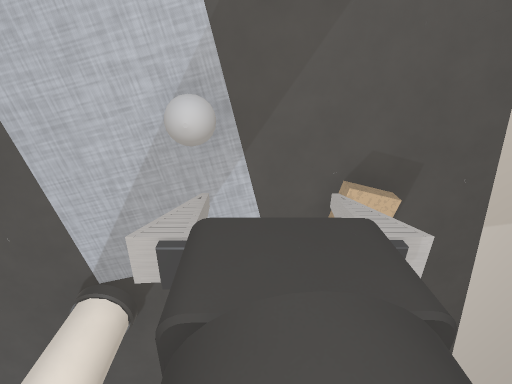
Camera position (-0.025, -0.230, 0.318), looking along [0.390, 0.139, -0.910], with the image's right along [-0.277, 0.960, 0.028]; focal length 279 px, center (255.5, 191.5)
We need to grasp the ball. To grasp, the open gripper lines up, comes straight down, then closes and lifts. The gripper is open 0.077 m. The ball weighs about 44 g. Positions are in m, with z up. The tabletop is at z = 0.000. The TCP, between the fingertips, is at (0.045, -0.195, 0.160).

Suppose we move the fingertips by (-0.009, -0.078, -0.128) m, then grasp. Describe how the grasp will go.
It's held firmly, and lifts cleanly.

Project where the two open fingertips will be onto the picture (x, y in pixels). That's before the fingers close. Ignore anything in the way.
(150, 116) and (228, 117)

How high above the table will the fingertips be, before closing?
0.032 m

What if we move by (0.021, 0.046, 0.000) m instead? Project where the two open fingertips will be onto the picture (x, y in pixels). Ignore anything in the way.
(269, 242) and (381, 242)

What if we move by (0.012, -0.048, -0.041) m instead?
(150, 174) and (252, 175)

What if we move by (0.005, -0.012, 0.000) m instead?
(189, 202) and (311, 202)

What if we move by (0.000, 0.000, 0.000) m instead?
(208, 199) and (330, 200)

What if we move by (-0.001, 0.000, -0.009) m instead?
(211, 192) and (328, 192)

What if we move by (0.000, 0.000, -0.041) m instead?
(216, 176) and (316, 176)

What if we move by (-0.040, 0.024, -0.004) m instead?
(263, 148) and (389, 149)

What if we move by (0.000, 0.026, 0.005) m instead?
(249, 213) and (371, 213)
